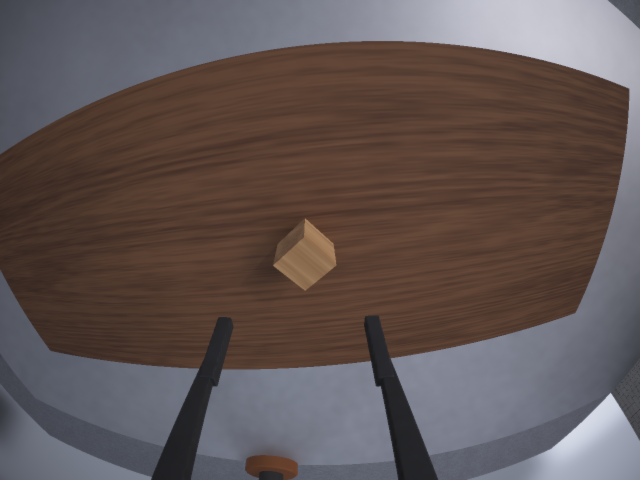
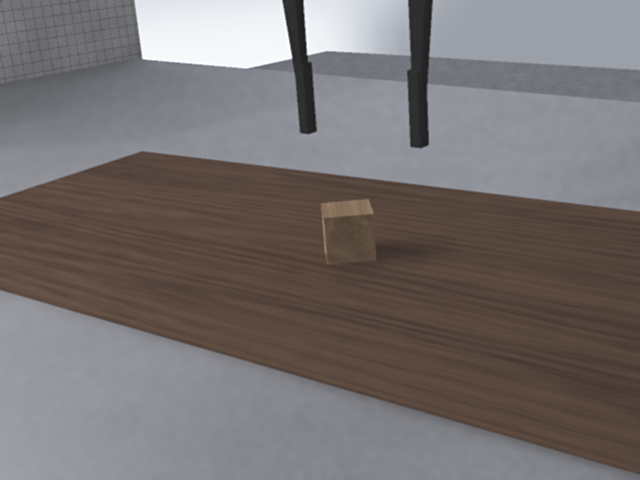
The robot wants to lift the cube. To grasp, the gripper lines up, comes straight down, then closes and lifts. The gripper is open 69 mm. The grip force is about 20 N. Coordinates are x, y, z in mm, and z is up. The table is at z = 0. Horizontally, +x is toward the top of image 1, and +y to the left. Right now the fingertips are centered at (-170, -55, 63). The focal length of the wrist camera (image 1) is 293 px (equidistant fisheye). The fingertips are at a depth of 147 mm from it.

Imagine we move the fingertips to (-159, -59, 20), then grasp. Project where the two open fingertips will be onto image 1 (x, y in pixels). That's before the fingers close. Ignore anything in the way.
(249, 260) and (361, 258)

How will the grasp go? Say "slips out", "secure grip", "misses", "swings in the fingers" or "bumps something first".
secure grip

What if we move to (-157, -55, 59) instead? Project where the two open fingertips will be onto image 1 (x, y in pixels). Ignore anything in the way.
(229, 297) and (365, 295)

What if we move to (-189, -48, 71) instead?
(223, 355) and (349, 355)

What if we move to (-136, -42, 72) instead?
(188, 279) and (342, 278)

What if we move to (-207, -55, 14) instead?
(255, 313) and (350, 311)
